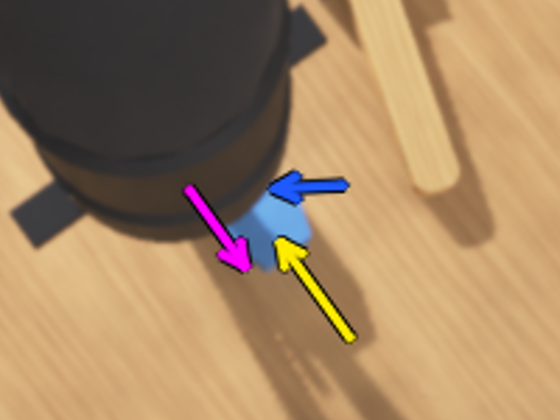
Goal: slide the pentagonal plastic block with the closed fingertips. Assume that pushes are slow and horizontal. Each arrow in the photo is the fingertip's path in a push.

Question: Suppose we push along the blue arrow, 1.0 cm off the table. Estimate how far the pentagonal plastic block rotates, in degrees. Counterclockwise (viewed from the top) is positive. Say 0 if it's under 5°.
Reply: 44
